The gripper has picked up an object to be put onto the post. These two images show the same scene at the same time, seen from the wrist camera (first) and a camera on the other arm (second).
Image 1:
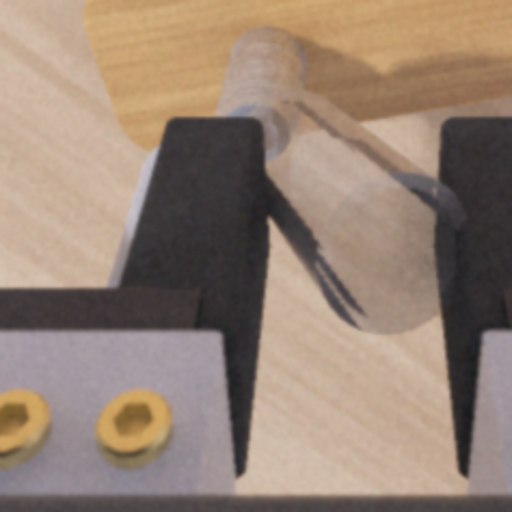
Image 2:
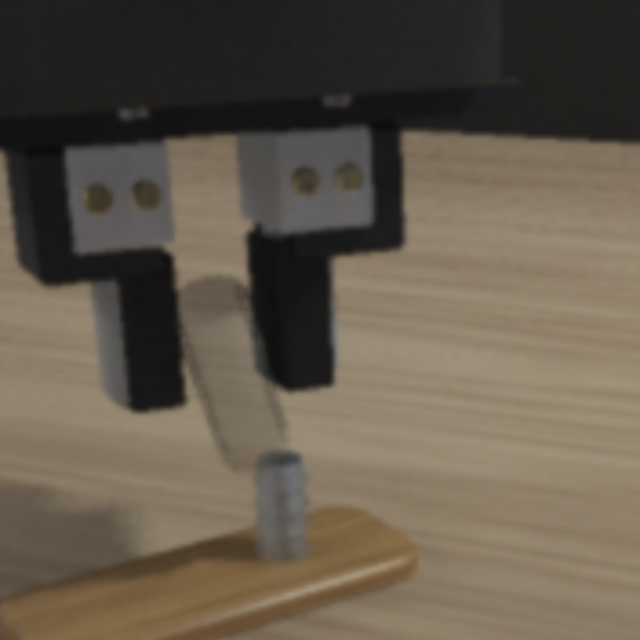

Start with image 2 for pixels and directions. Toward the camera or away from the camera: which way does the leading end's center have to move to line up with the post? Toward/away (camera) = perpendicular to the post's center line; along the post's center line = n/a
Away
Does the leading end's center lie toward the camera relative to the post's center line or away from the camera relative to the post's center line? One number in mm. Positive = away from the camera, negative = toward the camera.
-2
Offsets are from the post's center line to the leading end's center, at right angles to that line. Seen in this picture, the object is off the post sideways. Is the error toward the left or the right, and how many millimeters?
Toward the left, 5 mm
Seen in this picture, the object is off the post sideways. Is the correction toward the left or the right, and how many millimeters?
Toward the right, 5 mm
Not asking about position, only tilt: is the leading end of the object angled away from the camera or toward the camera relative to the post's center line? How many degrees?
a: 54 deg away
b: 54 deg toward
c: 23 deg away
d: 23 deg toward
c
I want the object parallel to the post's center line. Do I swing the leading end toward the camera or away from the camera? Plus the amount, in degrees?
Toward, 23 deg
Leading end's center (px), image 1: (292, 146)
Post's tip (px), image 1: (255, 134)
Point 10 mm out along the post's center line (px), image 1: (247, 180)
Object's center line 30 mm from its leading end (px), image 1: (371, 228)
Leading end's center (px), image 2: (255, 447)
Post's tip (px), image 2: (279, 458)
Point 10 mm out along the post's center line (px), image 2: (278, 410)
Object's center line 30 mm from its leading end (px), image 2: (217, 330)
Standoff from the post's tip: 3 mm
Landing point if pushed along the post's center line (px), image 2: (256, 462)
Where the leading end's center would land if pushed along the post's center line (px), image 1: (294, 133)
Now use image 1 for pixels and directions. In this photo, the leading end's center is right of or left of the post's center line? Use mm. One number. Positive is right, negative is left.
5
